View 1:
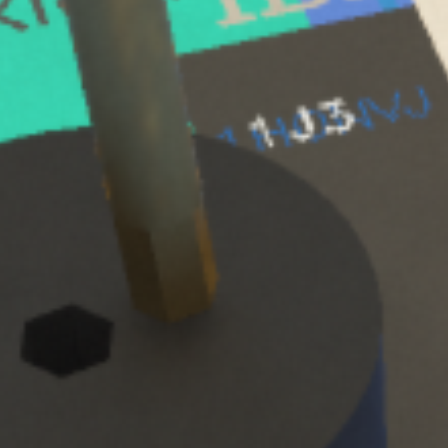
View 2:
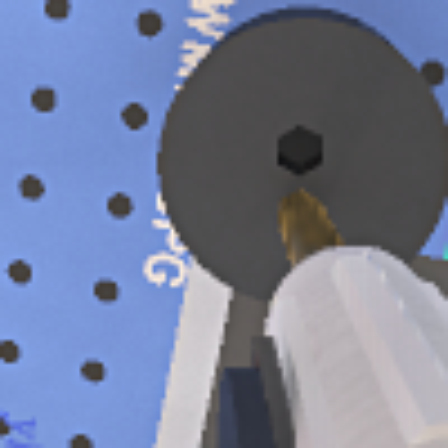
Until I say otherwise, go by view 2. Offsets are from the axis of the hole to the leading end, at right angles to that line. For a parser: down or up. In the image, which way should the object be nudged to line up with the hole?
up
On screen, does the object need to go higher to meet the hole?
Yes
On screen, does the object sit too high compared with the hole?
No
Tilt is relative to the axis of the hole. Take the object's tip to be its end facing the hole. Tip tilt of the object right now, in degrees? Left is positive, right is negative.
+5.3°
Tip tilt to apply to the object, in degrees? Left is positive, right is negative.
-5.3°
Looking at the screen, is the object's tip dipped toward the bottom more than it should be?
Yes
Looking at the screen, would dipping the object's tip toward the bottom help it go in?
No
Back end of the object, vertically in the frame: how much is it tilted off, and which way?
2.5°, up
